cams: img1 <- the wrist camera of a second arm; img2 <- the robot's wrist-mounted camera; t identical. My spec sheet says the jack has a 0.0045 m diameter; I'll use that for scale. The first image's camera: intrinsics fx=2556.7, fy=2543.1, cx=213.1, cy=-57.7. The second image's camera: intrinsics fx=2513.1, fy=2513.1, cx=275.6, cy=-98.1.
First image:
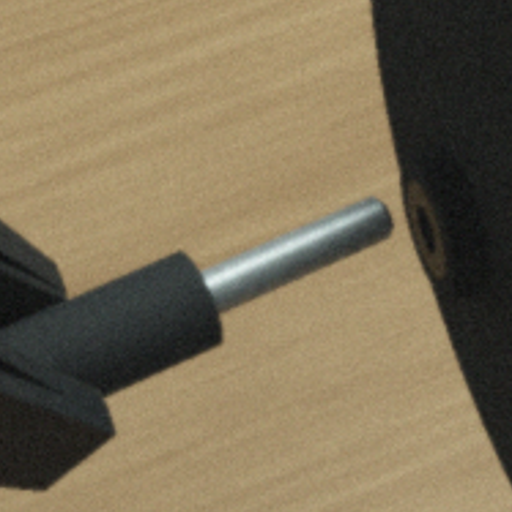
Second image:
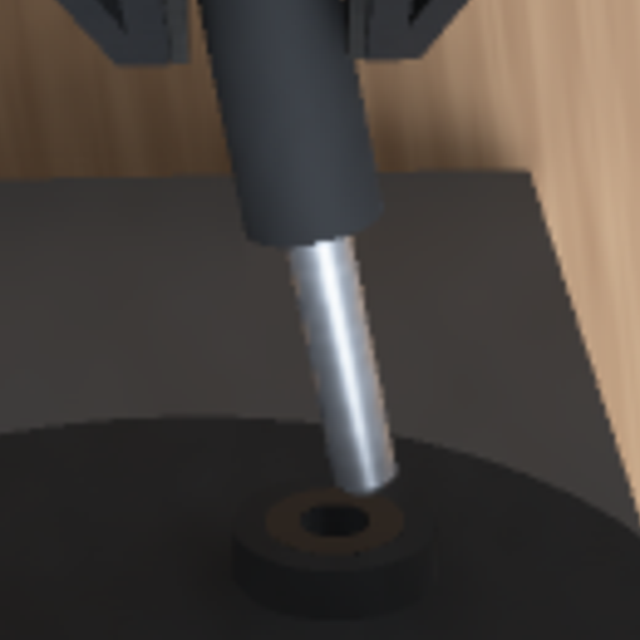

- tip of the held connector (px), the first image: (385, 214)
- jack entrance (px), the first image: (426, 229)
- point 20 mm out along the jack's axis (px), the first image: (204, 293)
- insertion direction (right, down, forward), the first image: [0.95, -0.25, 0.18]
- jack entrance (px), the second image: (335, 521)
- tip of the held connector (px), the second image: (366, 483)
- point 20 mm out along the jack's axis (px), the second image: (330, 224)
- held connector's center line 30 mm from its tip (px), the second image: (277, 33)
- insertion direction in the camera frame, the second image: [0.02, 0.97, 0.23]
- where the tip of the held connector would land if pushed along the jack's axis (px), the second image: (367, 527)
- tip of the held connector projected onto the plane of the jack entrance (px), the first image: (418, 205)
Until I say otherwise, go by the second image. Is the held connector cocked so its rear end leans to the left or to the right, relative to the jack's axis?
left
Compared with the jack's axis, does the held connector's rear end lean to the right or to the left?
left
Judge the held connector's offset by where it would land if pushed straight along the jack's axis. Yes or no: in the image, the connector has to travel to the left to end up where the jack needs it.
Yes
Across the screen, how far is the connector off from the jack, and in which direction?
2 mm to the right
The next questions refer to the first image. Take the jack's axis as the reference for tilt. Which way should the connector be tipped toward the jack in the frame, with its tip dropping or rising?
dropping
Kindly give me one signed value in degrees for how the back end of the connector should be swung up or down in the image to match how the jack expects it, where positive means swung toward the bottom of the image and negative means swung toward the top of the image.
-8°
